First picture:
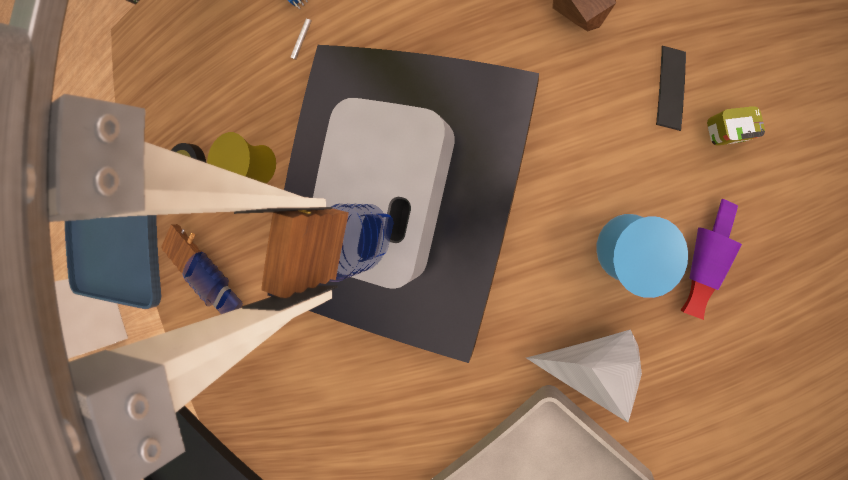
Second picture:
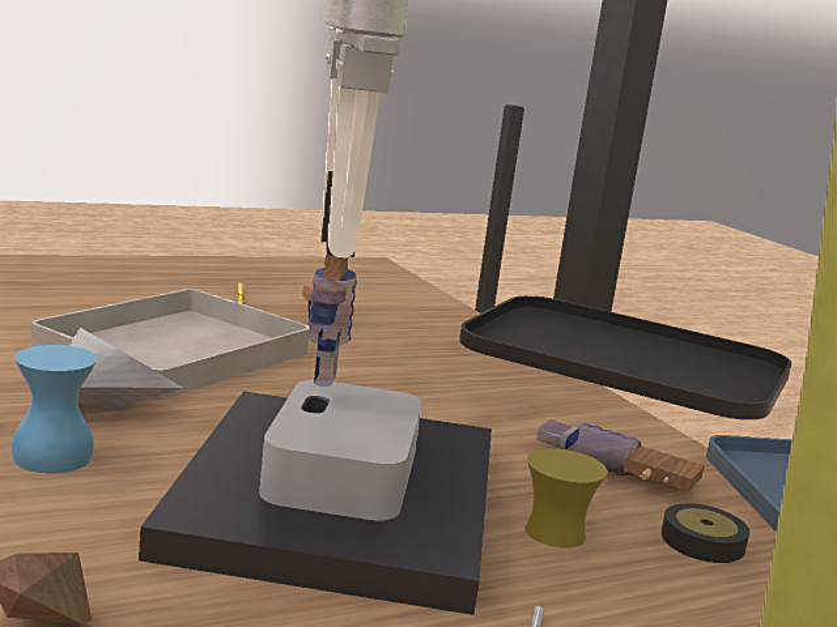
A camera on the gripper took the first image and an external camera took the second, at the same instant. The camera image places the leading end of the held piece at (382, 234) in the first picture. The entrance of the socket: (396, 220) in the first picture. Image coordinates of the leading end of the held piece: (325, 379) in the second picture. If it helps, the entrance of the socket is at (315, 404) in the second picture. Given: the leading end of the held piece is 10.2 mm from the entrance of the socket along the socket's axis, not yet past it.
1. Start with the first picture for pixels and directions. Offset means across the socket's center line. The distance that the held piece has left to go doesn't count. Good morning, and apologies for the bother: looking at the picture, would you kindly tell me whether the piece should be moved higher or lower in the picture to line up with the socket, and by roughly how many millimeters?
Higher, by 5.9 mm

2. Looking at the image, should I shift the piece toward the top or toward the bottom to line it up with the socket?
Shift it toward the top of the image.

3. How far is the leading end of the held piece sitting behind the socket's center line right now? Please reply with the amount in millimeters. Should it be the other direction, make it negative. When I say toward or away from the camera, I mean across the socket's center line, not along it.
+4.7

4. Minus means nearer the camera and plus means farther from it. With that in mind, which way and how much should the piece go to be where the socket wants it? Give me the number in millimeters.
-4.7 mm

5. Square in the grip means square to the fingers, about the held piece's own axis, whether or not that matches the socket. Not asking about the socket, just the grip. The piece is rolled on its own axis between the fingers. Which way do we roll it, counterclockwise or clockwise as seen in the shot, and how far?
Counterclockwise, 16°

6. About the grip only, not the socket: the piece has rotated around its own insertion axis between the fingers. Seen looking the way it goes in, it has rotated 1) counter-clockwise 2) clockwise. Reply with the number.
2

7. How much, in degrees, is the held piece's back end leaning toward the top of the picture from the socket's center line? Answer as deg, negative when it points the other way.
0

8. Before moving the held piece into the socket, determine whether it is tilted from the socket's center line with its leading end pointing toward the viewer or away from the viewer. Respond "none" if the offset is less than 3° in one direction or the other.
none
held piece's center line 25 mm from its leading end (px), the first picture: (362, 238)
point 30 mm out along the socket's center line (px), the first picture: (374, 222)
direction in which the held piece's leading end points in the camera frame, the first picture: [0.25, -0.09, 0.96]
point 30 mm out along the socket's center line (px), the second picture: (321, 344)
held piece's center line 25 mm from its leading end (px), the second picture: (330, 329)
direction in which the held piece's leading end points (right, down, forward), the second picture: [-0.12, 0.96, 0.27]
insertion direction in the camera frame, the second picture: [-0.12, 0.95, 0.27]
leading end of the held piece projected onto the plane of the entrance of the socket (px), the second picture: (322, 399)
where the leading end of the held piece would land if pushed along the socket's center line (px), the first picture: (389, 233)

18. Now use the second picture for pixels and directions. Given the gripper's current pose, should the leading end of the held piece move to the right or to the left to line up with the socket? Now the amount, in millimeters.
left, 3.2 mm
